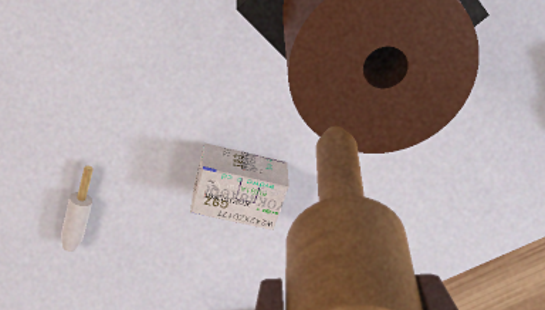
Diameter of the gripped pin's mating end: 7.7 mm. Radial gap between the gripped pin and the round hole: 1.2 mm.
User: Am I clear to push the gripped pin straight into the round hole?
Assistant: Not yet. Swing the gripped pin's rear end 2.1° right, pivoting on its leading end. Move the gripped pin 13.3 mm right and 4.2 mm to the far side. Then guide it straight in.
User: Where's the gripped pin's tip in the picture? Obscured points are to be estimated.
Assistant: (335, 135)
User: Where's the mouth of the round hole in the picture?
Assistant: (385, 67)
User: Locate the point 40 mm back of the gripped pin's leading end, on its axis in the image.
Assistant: (348, 274)
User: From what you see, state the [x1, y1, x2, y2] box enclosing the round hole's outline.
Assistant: [362, 46, 408, 88]
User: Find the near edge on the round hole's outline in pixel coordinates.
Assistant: (380, 47)
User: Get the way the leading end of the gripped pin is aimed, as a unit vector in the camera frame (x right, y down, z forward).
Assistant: [0.02, -0.62, 0.79]
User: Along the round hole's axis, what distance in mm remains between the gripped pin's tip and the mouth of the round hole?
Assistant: 29.9 mm
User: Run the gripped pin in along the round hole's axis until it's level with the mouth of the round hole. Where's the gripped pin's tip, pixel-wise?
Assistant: (323, 68)
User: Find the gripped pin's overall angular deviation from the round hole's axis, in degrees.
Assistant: 2.3°
